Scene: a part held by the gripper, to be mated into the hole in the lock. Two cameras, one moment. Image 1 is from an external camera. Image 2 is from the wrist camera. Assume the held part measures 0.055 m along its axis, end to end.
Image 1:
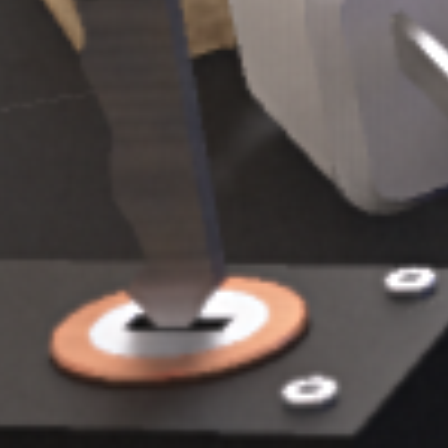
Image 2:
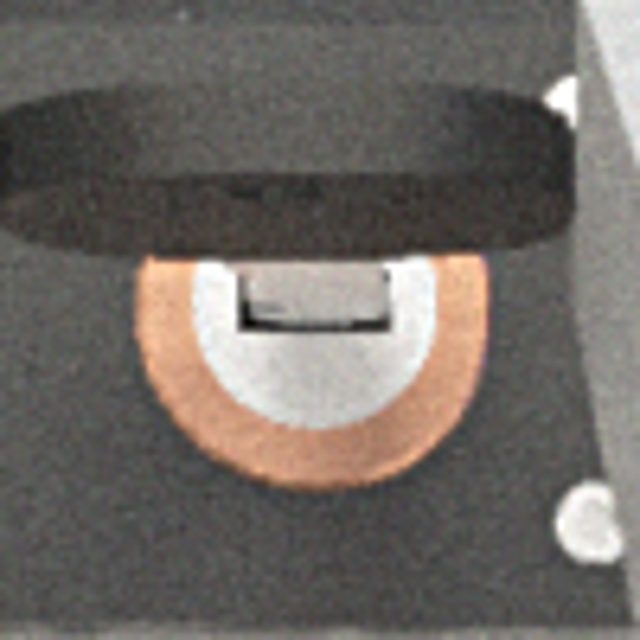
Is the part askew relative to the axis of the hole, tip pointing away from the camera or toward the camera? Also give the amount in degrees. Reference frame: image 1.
toward, 1°
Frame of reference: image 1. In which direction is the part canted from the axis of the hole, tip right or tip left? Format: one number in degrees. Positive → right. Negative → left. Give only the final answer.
2
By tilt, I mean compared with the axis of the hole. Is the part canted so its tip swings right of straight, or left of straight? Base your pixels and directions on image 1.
Right
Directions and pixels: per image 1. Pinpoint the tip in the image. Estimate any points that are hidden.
(179, 321)
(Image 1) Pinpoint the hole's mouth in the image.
(179, 323)
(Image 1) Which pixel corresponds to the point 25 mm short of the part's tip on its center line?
(130, 31)
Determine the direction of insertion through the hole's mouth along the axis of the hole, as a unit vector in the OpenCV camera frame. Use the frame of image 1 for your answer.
[0.06, 0.96, 0.28]
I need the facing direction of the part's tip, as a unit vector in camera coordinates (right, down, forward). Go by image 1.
[0.10, 0.96, 0.28]
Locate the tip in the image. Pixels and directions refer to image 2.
(315, 298)
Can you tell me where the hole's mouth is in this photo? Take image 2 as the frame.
(314, 300)
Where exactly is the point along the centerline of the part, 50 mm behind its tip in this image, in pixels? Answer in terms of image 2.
(275, 145)
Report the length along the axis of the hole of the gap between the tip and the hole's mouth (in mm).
0.2 mm
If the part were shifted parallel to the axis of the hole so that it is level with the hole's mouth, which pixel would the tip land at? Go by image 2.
(315, 299)
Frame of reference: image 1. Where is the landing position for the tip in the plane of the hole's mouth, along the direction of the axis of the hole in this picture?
(180, 323)
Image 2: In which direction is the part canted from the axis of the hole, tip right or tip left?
right
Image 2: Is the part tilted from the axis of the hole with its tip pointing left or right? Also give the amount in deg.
right, 3°
